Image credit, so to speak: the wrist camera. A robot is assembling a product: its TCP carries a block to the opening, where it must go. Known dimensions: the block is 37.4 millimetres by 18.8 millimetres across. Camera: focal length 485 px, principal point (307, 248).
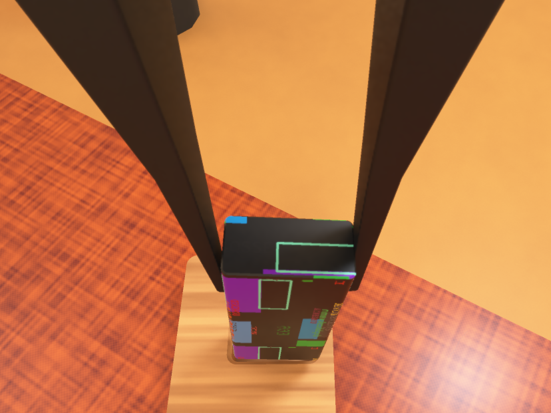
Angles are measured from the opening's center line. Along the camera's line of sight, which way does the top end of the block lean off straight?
Toward the camera
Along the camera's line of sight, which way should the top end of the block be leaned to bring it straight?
Away from the camera
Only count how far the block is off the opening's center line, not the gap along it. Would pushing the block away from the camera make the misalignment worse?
No
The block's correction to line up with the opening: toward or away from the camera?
Away
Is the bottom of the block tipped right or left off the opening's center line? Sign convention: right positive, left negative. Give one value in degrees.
-4.4
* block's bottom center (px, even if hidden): (277, 338)
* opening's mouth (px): (273, 338)
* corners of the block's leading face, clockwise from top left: (237, 318), (318, 320), (318, 359), (235, 357)
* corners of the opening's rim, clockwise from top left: (233, 318), (314, 318), (315, 359), (230, 360)
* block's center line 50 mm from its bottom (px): (283, 297)
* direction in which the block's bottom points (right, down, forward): [-0.09, 0.46, 0.88]
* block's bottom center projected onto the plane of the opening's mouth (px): (279, 348)
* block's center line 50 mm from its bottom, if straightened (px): (270, 288)
